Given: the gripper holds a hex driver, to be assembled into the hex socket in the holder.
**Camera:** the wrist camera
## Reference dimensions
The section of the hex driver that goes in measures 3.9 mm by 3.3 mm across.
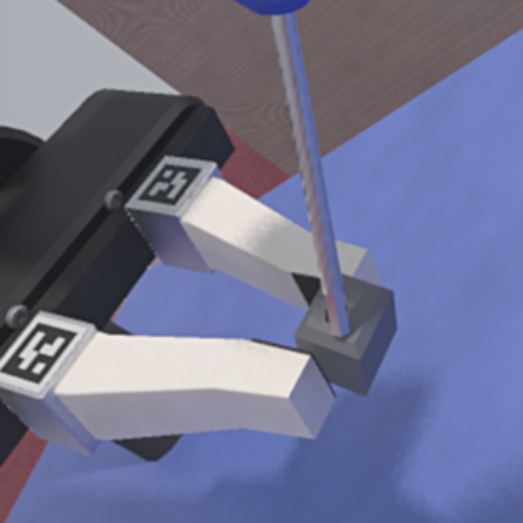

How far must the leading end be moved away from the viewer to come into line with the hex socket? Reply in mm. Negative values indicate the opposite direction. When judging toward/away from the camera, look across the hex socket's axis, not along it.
3.9
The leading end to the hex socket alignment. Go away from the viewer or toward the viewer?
Away
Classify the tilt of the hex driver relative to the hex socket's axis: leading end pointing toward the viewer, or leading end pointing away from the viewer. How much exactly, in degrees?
17° toward
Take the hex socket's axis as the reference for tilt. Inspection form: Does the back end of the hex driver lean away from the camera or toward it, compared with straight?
The back end leans 17° away from the camera.
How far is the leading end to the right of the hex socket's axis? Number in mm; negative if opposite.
0.2
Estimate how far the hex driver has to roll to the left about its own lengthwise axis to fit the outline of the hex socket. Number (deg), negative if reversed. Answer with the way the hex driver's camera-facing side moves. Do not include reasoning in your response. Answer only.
0
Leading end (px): (340, 330)
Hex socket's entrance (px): (336, 314)
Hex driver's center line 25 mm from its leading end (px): (320, 220)
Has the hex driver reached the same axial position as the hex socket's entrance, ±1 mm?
Yes
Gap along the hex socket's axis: 0.6 mm
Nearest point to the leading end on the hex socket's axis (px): (336, 312)
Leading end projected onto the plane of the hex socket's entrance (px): (341, 332)
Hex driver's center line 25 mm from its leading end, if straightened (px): (326, 251)
